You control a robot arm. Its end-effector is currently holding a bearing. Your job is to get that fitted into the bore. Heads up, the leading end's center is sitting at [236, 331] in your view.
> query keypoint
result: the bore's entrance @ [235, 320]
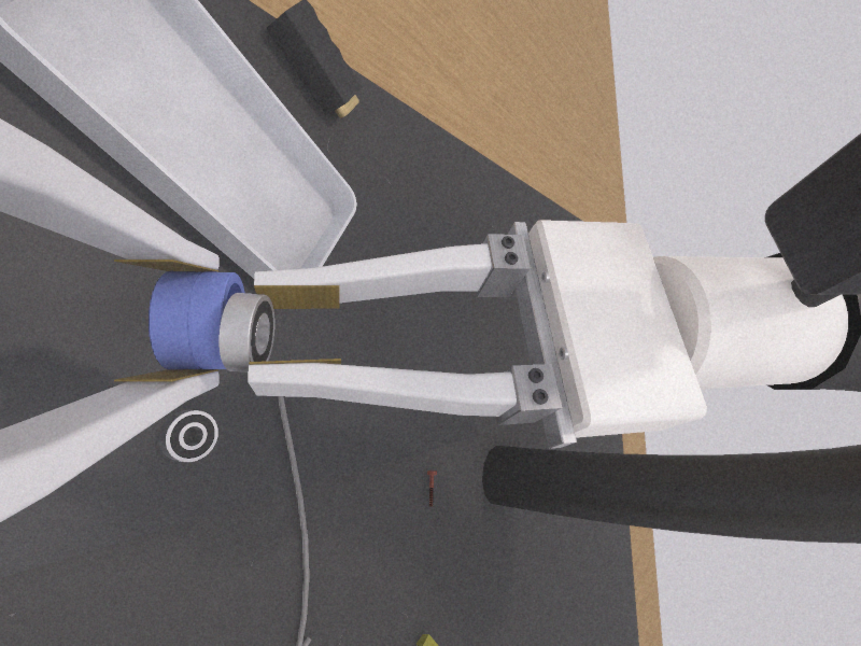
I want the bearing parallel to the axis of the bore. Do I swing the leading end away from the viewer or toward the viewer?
Toward
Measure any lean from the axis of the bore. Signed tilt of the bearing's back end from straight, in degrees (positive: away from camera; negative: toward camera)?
-6.5°
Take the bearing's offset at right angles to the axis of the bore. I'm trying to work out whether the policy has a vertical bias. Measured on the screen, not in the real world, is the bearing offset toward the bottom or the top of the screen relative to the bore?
Bottom
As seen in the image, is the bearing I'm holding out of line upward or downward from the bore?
downward
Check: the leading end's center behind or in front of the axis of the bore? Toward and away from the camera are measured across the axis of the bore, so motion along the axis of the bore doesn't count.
In front
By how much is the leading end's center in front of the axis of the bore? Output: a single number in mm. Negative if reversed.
12.4
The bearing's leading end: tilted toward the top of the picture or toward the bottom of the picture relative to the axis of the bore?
Up
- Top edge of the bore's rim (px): [236, 283]
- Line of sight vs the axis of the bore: 75.9°
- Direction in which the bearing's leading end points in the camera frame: [-0.99, -0.08, -0.06]
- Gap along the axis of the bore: 3.2 mm
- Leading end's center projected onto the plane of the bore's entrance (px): [226, 331]
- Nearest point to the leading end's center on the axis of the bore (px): [244, 320]
